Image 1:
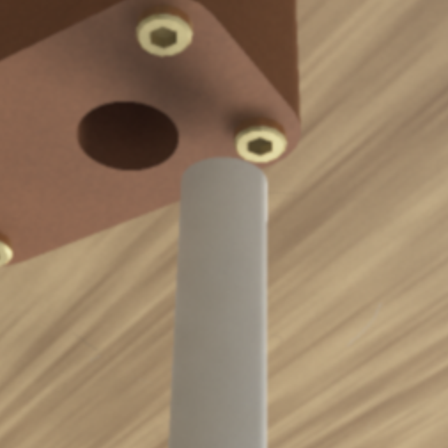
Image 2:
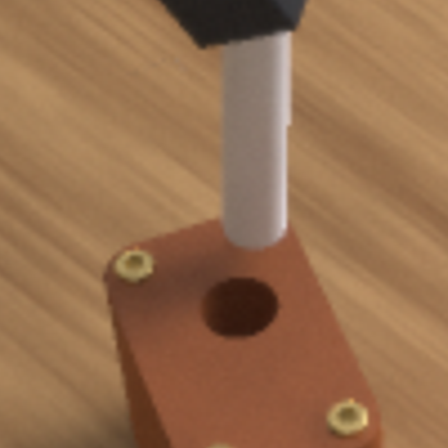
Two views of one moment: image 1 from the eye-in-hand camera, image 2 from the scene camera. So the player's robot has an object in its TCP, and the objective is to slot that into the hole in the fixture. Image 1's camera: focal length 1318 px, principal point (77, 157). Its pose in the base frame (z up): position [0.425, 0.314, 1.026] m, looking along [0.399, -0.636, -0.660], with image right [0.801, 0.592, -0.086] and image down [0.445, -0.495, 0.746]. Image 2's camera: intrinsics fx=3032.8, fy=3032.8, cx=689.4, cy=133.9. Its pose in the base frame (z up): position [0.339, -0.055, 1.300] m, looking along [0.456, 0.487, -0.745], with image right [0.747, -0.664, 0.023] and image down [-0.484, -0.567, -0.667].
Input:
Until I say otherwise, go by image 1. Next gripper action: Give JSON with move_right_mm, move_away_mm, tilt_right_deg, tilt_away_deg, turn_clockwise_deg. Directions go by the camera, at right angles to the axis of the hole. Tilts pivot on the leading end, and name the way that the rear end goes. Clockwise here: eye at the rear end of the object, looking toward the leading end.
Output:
{"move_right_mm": -11.8, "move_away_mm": 0.3, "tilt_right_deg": 0, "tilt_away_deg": -5, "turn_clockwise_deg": 0}
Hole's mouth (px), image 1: (127, 136)
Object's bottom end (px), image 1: (223, 182)
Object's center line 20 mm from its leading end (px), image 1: (220, 331)
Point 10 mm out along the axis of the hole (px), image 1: (122, 199)
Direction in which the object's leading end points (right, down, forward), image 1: [0.09, -0.80, 0.59]
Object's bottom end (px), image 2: (254, 224)
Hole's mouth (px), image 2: (239, 307)
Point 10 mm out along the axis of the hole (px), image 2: (234, 268)
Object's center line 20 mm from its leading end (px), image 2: (254, 144)
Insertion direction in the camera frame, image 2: [-0.02, 0.67, 0.74]
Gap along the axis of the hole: 7 mm
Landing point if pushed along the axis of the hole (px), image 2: (257, 251)
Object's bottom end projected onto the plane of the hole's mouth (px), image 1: (224, 139)
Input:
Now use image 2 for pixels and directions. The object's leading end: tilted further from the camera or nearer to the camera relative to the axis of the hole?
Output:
Further
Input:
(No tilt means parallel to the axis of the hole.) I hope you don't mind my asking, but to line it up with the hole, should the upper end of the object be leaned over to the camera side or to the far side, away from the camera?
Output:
Far side
